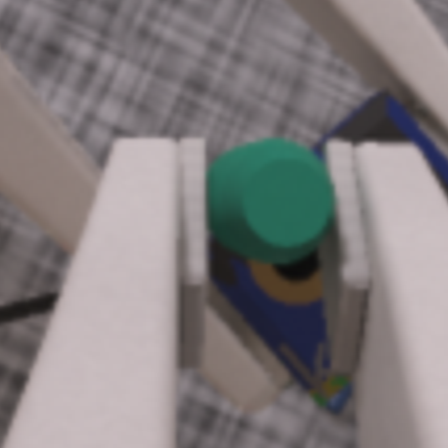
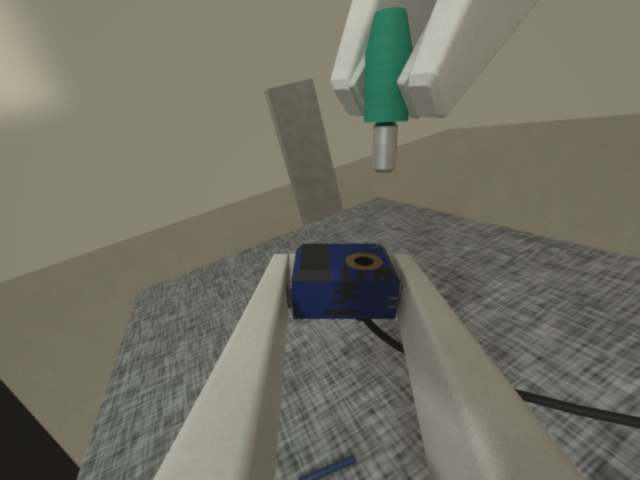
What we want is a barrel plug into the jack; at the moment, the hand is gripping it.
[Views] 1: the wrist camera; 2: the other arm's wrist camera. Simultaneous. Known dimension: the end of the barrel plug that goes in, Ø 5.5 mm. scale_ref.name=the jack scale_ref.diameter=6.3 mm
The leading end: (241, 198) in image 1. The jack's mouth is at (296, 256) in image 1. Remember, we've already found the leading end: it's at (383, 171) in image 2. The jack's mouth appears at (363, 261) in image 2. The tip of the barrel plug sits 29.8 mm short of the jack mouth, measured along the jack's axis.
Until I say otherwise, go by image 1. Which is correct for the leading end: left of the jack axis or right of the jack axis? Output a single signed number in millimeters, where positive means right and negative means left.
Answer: -8

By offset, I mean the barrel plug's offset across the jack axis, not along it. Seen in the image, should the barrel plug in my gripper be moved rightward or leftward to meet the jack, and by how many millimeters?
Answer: Rightward, 8 mm

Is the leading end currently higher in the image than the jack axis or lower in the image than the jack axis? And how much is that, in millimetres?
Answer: Higher, 7 mm

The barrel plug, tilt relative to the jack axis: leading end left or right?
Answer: Left

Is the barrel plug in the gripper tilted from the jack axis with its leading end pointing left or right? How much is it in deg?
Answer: Left, 3°

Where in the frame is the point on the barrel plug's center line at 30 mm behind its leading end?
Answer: (284, 201)

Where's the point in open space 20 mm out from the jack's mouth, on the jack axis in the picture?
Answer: (314, 265)

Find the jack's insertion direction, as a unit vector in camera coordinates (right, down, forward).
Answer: [0.01, 0.09, 1.00]

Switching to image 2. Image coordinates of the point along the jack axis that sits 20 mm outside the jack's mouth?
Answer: (368, 198)

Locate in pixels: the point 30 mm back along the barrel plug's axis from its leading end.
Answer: (389, 20)

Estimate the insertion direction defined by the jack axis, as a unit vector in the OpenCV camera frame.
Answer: [0.00, 0.91, 0.41]

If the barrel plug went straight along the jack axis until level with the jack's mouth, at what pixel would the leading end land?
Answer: (374, 279)

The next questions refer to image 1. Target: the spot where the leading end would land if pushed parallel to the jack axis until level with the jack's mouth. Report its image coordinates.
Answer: (228, 197)

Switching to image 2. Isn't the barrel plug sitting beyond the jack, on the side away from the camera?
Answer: No

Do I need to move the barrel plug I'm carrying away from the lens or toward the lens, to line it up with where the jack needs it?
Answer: I need to move it away from the lens.

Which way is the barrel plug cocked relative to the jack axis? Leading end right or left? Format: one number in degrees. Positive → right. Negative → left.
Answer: +2

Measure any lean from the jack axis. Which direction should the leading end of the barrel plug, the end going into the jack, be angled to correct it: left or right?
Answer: left
